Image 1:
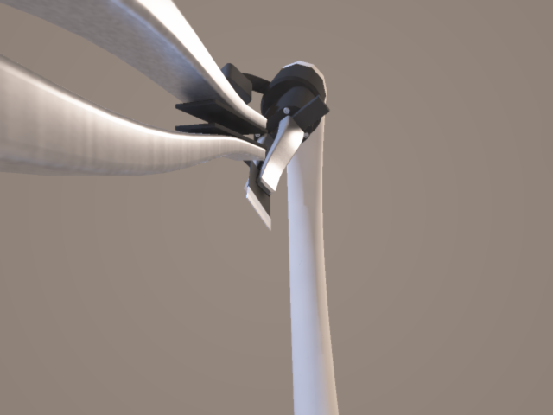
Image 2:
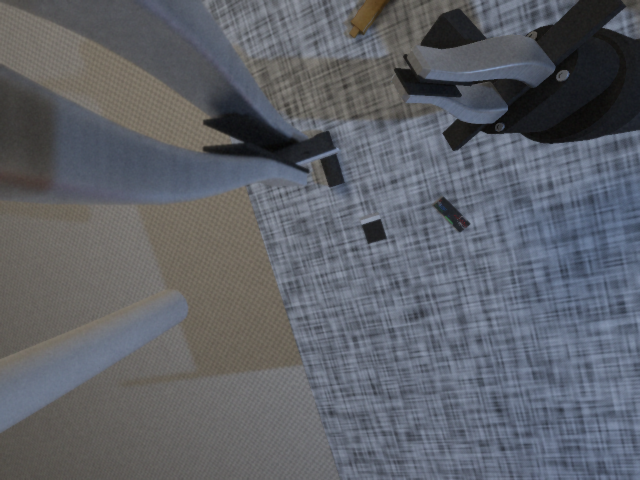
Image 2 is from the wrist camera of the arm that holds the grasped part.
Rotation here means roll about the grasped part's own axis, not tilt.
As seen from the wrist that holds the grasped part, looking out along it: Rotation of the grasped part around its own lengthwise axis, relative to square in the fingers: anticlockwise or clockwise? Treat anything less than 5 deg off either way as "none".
anticlockwise

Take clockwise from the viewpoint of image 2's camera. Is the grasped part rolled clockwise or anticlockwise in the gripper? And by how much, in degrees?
17 deg anticlockwise

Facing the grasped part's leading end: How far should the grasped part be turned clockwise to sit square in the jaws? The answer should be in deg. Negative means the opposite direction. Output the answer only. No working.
-17
